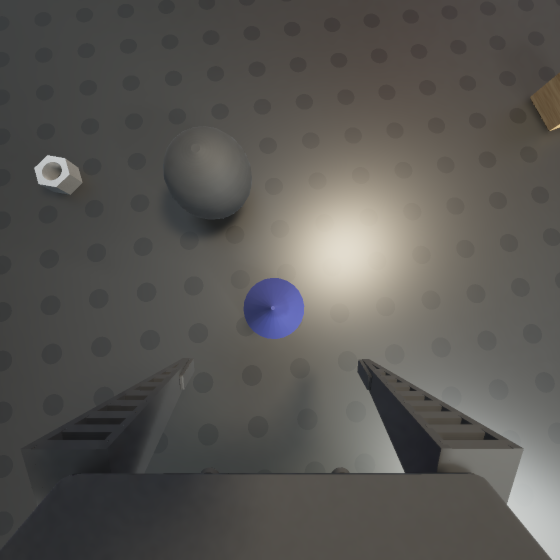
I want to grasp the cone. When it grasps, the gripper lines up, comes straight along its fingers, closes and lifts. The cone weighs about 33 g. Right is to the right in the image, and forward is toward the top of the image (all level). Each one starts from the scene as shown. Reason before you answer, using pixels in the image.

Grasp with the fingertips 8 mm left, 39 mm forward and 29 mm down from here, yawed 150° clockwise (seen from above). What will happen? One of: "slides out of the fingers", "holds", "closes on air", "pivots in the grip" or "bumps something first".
Open fingertips: (206, 328) and (319, 264)
Their height above the table: 36 mm
Way in: clear.
The fingers overlap it by 2 mm from their tips.
They meet a corner or a slope.
That's too steep for friction to hold.
Answer: slides out of the fingers

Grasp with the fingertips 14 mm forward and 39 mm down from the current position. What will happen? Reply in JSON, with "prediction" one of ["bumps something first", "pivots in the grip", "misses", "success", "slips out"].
Open fingertips: (214, 330) and (338, 331)
Their height above the table: 26 mm
Way in: clear.
Between the pads: nothing. They close 1 mm short of it.
Answer: {"prediction": "misses"}
